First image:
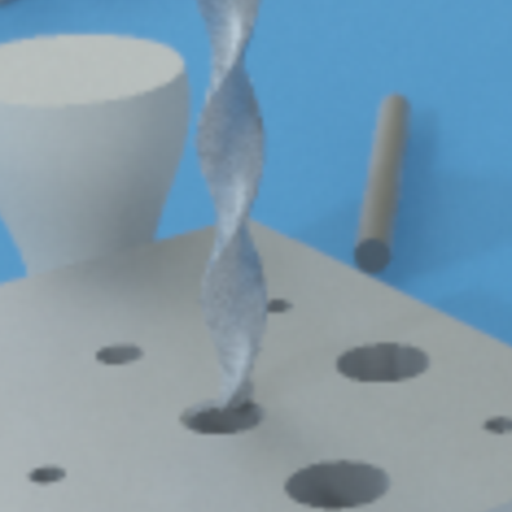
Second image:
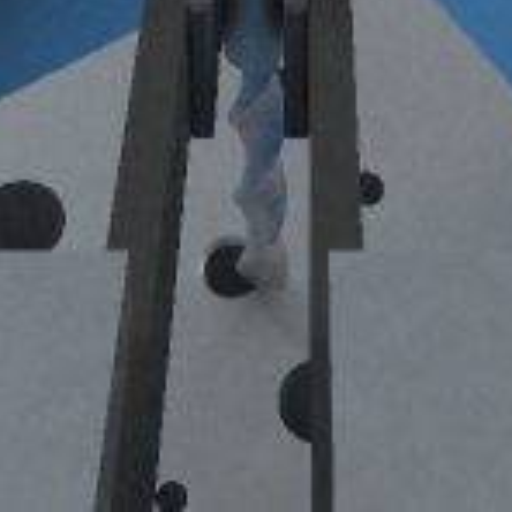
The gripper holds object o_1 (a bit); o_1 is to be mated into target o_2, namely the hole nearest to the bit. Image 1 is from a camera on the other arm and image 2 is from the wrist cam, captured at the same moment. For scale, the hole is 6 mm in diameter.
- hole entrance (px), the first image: [223, 416]
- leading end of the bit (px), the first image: [235, 397]
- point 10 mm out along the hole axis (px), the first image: [213, 308]
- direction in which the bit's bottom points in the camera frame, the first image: [-0.07, 0.87, 0.48]
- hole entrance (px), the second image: [232, 266]
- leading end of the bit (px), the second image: [262, 275]
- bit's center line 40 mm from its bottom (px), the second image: [254, 54]
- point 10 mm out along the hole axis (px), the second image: [230, 212]
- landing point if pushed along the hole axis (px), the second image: [262, 276]
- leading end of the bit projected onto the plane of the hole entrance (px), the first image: [236, 399]
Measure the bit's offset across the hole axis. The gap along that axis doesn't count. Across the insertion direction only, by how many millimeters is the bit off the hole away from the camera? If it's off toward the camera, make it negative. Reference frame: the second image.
-1.3 mm
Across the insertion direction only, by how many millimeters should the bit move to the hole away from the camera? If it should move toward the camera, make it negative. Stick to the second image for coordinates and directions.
+1.3 mm
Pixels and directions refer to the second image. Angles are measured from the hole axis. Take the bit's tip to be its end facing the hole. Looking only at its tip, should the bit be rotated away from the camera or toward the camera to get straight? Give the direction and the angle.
Toward the camera, 3°
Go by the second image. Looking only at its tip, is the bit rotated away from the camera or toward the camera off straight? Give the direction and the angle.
Away from the camera, 3°
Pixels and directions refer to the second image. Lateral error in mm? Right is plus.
3.0 mm
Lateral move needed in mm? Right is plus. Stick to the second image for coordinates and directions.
-3.0 mm
